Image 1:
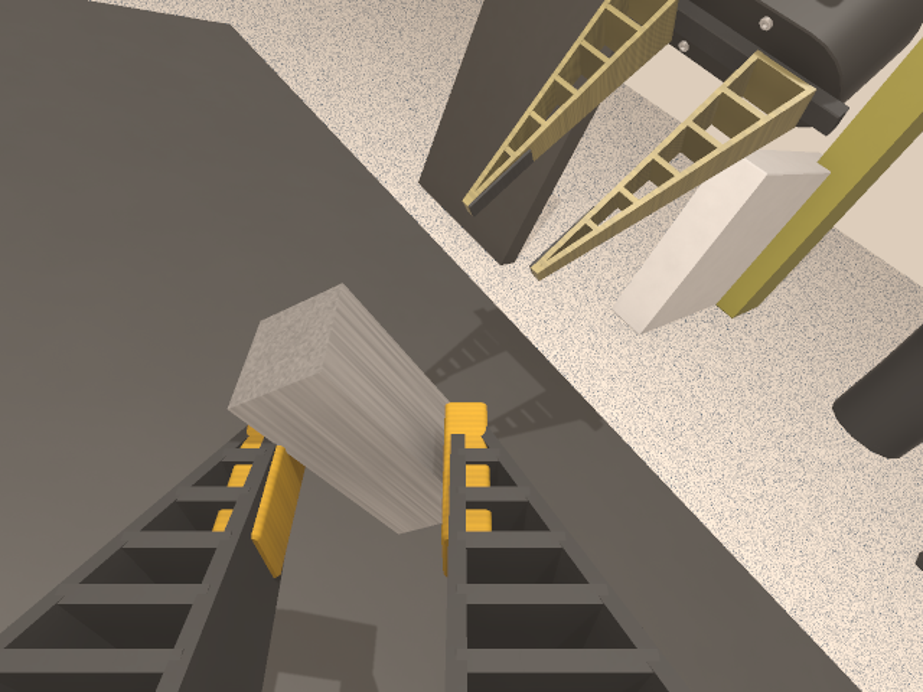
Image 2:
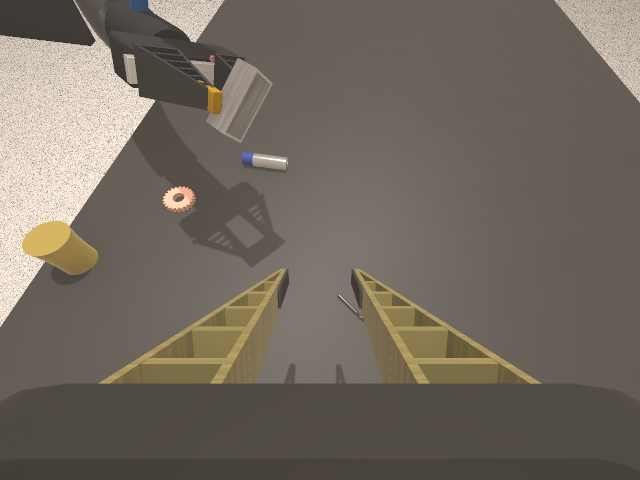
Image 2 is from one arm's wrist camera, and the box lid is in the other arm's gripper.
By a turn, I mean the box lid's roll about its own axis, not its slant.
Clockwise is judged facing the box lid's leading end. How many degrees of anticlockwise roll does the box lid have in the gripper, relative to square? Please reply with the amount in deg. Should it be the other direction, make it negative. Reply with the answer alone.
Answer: -29
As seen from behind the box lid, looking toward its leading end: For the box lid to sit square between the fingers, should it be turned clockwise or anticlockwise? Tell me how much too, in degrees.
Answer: 29 deg clockwise
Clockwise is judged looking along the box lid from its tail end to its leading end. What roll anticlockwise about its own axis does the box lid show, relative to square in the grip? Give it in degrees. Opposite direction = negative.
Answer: 29
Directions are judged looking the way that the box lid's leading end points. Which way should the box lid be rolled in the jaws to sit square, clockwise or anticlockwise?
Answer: clockwise
